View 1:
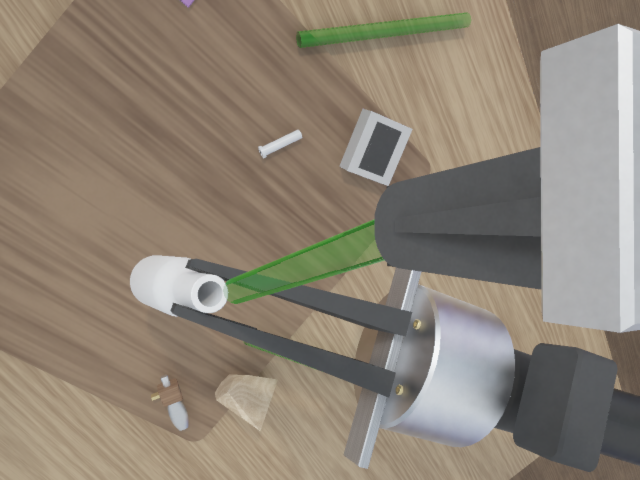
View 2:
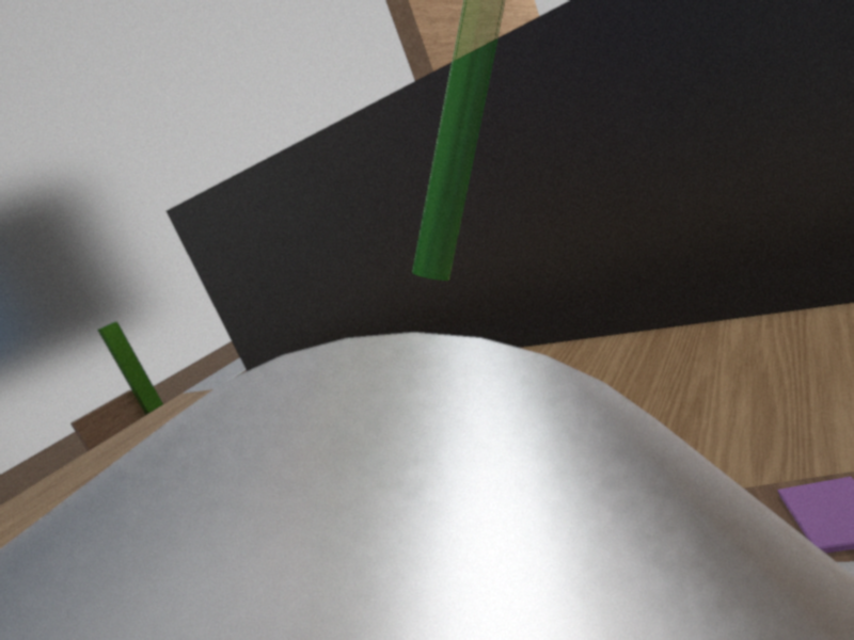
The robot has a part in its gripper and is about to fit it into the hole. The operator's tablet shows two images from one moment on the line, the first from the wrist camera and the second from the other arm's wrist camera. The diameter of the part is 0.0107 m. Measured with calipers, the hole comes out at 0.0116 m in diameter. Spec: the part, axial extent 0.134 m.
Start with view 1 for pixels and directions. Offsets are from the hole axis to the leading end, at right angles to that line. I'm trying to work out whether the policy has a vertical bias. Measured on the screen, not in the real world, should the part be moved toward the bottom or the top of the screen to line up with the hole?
Bottom
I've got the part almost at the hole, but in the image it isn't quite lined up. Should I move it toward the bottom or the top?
bottom
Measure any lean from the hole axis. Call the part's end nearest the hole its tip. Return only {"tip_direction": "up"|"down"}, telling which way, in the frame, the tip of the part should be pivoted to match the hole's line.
{"tip_direction": "up"}
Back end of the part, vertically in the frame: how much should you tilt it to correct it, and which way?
11°, down
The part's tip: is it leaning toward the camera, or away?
away
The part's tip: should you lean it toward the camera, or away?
toward
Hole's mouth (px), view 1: (210, 293)
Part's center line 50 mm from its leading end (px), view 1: (289, 272)
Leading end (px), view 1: (235, 290)
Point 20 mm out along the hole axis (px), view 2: (417, 286)
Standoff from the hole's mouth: 23.4 mm
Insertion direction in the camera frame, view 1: [-0.50, 0.01, 0.87]
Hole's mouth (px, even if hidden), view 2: (417, 351)
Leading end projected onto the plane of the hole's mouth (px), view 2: (430, 353)
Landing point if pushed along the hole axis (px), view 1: (216, 287)
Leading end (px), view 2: (430, 276)
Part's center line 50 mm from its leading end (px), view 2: (466, 93)
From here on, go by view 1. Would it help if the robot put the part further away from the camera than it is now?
No
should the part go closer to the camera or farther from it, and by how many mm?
closer to the camera, 2.0 mm
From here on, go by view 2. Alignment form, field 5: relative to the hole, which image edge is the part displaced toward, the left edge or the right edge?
Right edge
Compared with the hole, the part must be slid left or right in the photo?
Left
